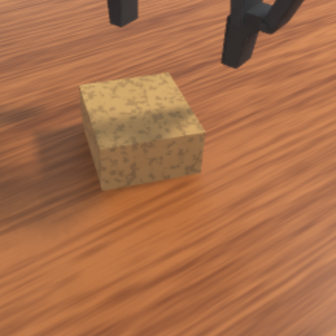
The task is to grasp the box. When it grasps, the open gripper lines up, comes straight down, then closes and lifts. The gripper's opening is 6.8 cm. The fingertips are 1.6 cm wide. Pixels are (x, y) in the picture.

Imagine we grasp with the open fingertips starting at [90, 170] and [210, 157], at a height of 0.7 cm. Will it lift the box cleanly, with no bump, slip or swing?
Yes.
